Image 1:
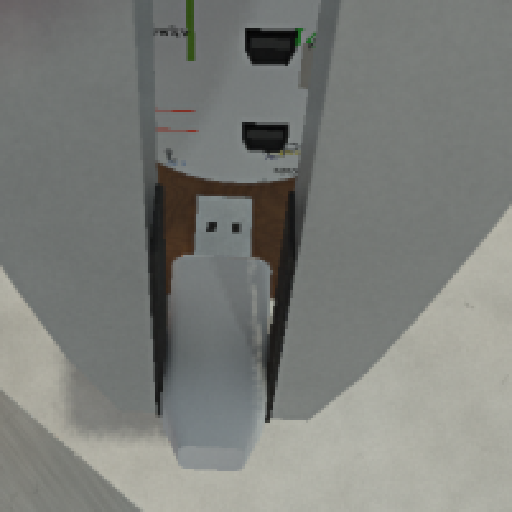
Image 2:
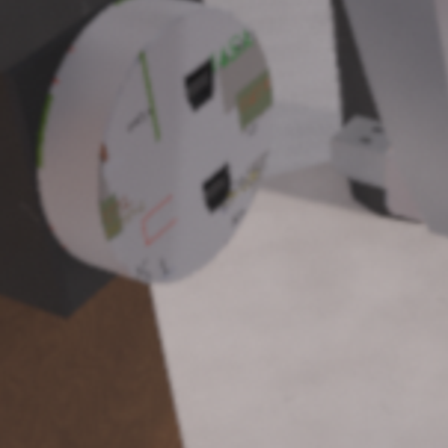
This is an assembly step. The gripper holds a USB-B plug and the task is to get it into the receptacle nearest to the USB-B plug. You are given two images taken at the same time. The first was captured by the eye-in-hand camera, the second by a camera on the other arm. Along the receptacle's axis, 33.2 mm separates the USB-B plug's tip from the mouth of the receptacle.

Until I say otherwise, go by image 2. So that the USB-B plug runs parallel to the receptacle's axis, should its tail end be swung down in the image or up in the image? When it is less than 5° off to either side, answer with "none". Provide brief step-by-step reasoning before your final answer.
Tip at (343, 146)
10 mm back along its center line: (396, 161)
If it were straight, that would be at (396, 161)
The difference has a component of 0.0 px down in the image
At about 6.29 px/mm, that's 0.0 / 6.29 = 0.0 mm
Its tail end leans asin(0.0 / 10) = 0° that way
Final answer: none

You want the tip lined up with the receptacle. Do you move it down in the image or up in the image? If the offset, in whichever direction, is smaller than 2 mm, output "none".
Up

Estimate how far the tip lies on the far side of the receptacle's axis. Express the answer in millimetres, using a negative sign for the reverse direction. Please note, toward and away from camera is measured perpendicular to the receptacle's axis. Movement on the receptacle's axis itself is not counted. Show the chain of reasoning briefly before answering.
Image 2: tip at (343, 146), receptacle at (200, 86)
Image 1: tip at (224, 210), receptacle at (270, 47)
Let g be the gap along the axis, d the offset away from image 2's camera, and s the offset downward in image 2
s ≈ 3.5 mm
In image 2 it looks 24.4 mm out along the axis: 0.82 g + 0.57 d = 24.4
In image 1 it looks -6.0 mm across the axis (right is positive): 0.78 d - 0.62 s = -6.0
Solving: g = 33.2 mm, d = -4.9 mm
Final answer: -4.9

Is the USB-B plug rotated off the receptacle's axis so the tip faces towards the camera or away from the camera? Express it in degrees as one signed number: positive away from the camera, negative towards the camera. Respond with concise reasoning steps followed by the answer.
Tip at (343, 146)
10 mm back along its center line: (396, 161)
If it were straight, that would be at (396, 161)
The difference has a component of 0.0 px towards the camera
At about 2.87 px/mm, that's 0.0 / 2.87 = 0.0 mm
Its tail end leans asin(0.0 / 10) = 0° that way
Final answer: 0

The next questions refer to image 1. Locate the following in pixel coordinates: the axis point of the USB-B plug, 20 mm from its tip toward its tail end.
(218, 326)

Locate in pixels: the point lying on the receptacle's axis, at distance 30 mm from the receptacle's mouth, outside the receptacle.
(265, 195)

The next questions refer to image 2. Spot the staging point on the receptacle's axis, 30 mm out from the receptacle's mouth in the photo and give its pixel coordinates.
(346, 125)

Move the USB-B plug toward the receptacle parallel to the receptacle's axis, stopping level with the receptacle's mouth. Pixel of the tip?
(179, 101)

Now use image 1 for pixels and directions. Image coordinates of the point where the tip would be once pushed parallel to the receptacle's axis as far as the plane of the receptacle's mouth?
(233, 45)
